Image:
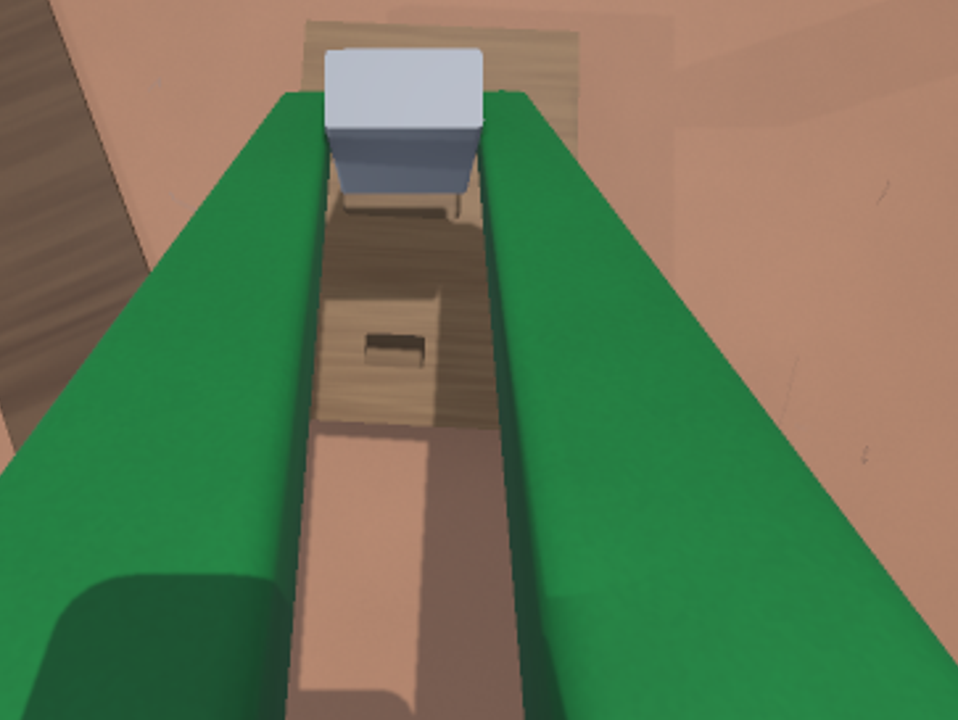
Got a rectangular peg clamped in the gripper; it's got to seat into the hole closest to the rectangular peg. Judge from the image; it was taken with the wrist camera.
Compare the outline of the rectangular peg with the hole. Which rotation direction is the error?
Counterclockwise
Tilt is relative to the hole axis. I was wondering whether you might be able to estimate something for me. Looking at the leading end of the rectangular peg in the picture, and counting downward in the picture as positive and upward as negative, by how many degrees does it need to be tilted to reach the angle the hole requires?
-2°
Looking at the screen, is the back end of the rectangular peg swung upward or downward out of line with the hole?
upward
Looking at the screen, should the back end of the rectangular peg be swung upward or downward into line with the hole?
downward
